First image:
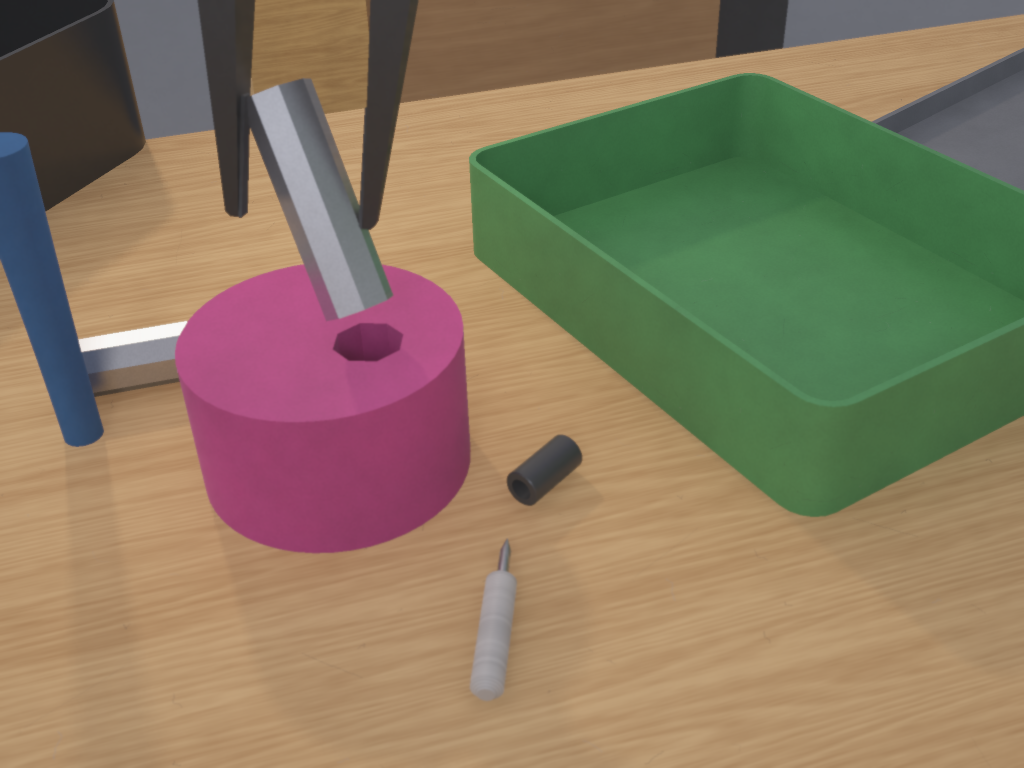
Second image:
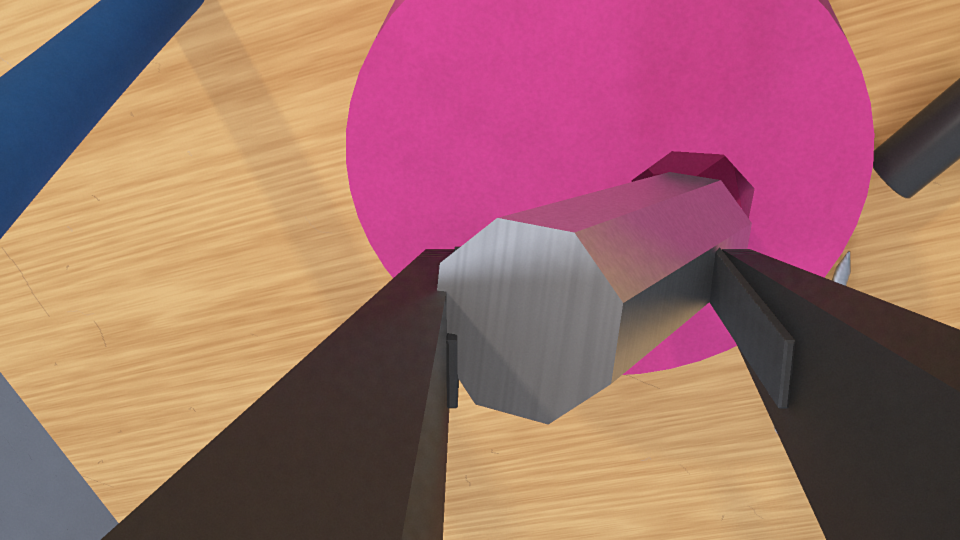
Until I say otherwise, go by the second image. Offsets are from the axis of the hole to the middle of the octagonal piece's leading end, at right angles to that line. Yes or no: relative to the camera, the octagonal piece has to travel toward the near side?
No
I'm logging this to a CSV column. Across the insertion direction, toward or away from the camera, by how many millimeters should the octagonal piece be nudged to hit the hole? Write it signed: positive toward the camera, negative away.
-1.1
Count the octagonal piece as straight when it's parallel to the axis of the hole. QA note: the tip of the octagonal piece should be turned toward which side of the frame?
Left
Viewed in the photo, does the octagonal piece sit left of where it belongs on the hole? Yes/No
Yes
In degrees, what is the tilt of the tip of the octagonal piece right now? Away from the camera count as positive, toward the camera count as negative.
+27°
